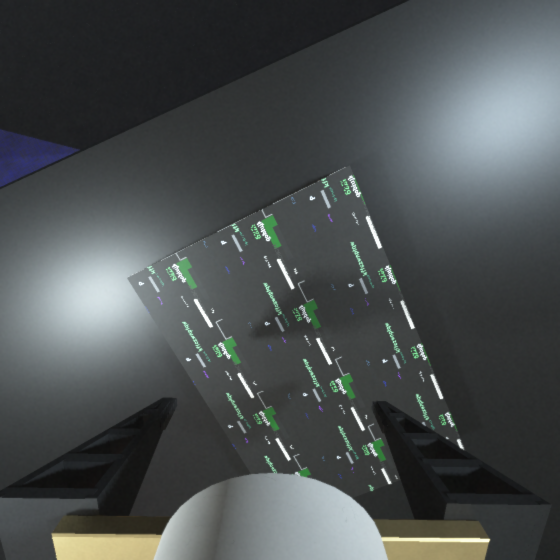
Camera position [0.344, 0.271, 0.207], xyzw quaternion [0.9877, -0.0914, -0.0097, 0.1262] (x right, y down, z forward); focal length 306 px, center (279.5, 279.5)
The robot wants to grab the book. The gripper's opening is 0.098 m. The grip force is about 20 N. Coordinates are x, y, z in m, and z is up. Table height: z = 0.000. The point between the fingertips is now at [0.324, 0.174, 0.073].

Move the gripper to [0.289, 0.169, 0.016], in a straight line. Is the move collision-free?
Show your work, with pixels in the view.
Path of the gripper's tip: [274, 403] to [228, 365]
Height above the table: 0.073 m to 0.016 m
After 0.058 m, a finger hits the book at [308, 368].
Answer: No
